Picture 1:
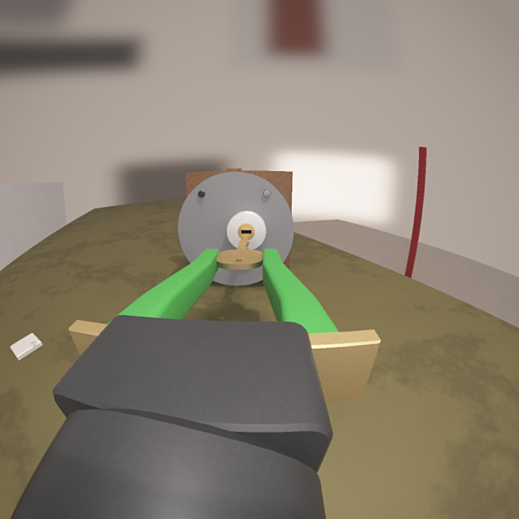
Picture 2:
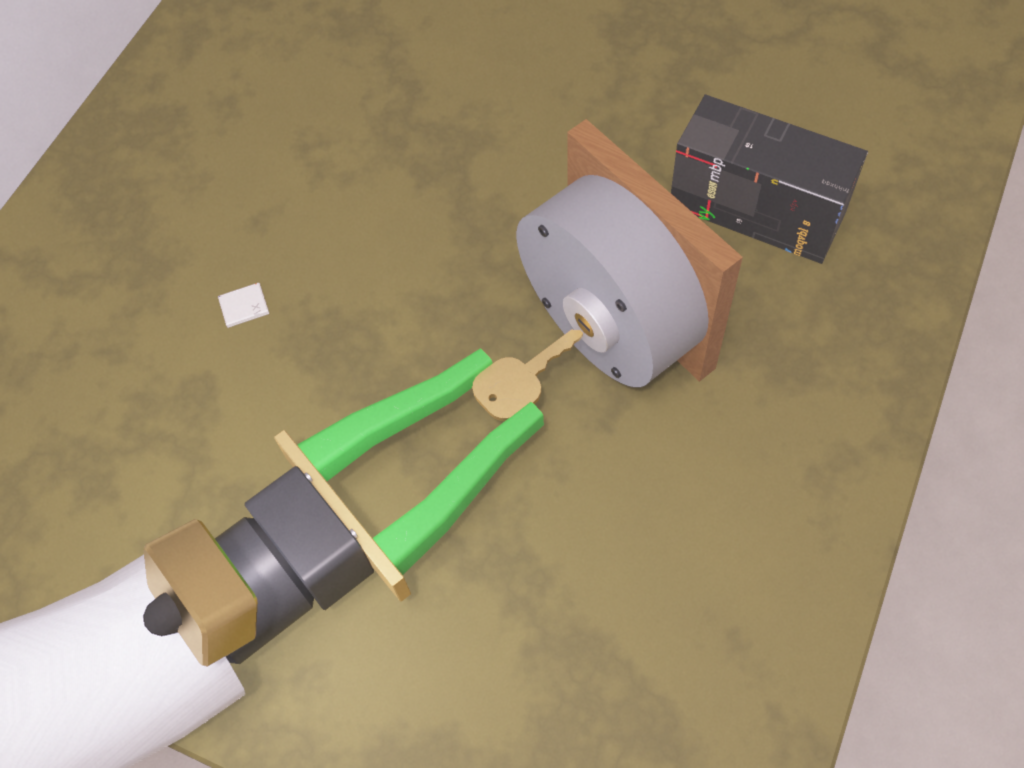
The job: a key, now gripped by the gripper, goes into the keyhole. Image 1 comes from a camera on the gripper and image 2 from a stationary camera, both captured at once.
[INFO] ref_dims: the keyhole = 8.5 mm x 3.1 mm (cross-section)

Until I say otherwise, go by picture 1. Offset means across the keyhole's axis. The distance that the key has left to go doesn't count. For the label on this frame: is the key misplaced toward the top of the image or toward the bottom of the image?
Bottom
